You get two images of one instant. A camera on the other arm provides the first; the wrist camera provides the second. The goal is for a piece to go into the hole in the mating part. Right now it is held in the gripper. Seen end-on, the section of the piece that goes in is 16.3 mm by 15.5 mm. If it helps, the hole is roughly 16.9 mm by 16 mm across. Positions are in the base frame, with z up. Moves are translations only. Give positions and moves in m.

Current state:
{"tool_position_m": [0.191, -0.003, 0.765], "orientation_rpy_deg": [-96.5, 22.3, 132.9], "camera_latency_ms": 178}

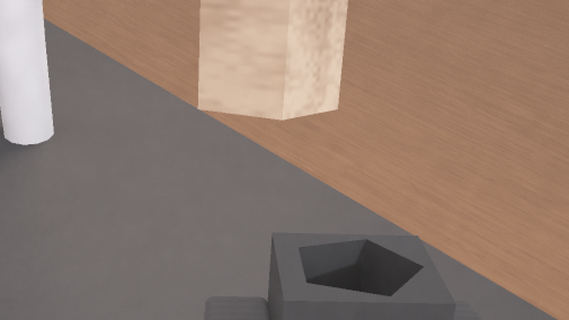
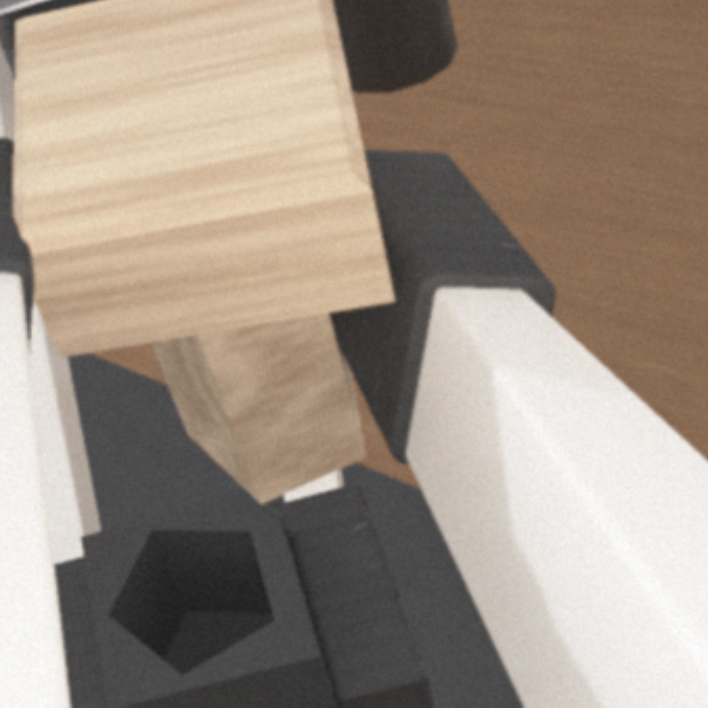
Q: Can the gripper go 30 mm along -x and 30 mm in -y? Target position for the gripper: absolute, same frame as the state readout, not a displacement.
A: [0.161, -0.033, 0.765]
